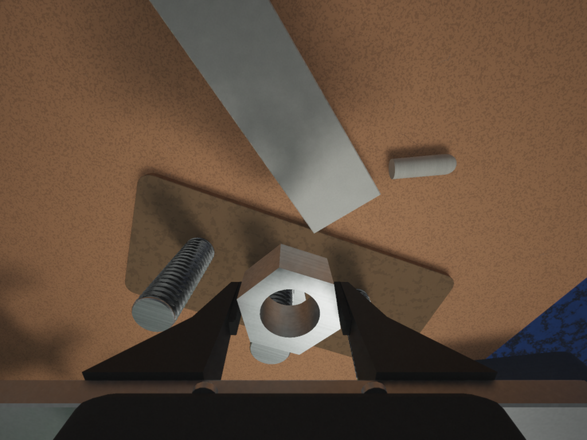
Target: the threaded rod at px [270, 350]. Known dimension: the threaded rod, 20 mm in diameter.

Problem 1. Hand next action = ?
Shift the held hex nut 5.6 mm to the left and 39.0 mm further from the camera. Then slide it straight on.
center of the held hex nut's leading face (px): (289, 284)
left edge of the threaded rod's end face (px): (250, 348)
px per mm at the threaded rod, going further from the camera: 1.6
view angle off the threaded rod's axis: 49°
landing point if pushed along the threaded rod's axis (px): (290, 281)
